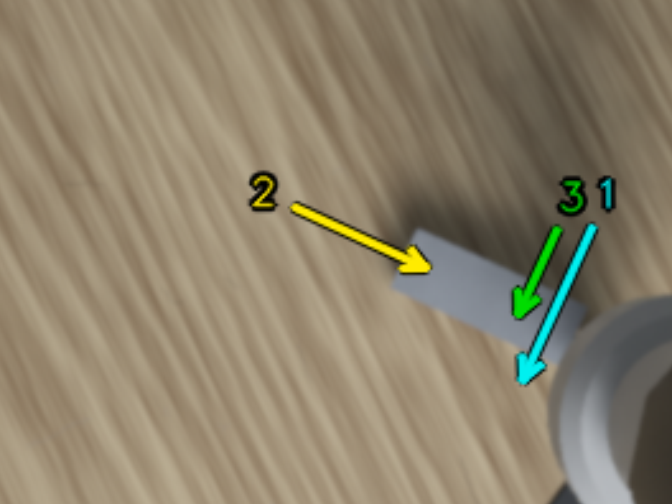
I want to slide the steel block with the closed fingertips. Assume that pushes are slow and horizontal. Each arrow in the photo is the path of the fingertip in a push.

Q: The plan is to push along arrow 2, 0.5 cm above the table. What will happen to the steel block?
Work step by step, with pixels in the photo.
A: The push goes from (295, 207) to (425, 267).
In the photo, it goes mostly right.
The center of mass is at (487, 297).
The push's line passes through the center of mass.
Pushing right, through the center of mass, slides it with almost no turn.
Answer: It slides along with almost no turn.
